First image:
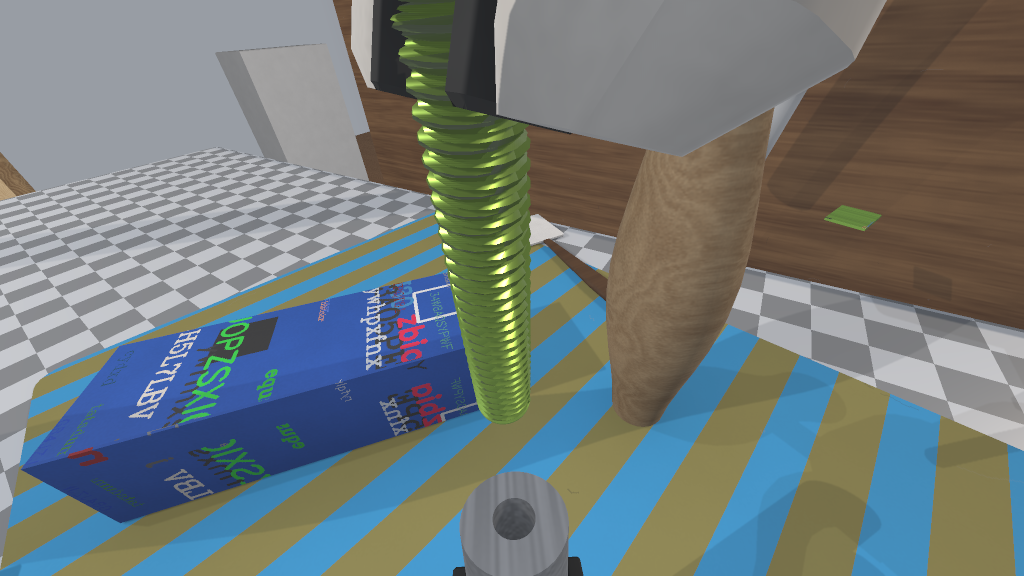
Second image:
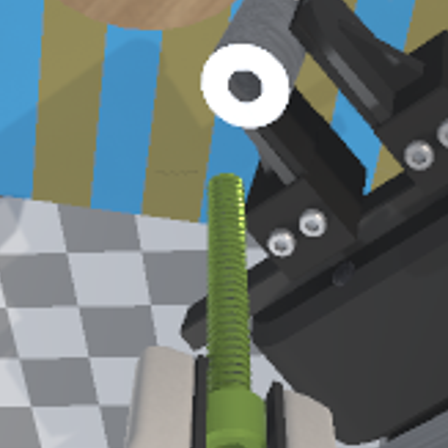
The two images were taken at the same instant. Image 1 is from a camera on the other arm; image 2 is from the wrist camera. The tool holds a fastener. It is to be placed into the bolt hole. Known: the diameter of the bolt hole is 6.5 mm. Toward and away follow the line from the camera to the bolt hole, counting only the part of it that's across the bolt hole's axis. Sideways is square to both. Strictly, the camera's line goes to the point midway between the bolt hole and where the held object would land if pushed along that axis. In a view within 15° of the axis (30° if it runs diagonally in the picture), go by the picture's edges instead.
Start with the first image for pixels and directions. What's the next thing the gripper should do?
Swing the fastener's back end 24° further from the camera, pivoting on its tip. Shift the fastener 5 mm further from the camera. Then guide it straight in.
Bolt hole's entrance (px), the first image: [514, 517]
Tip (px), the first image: [504, 399]
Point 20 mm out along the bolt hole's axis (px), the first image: [507, 411]
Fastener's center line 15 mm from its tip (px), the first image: [493, 310]
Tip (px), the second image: [225, 184]
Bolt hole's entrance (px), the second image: [245, 86]
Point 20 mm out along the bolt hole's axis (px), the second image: [217, 142]
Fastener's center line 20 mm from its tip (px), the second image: [227, 300]
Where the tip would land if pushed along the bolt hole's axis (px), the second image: [259, 106]
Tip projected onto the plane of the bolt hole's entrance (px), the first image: [514, 550]
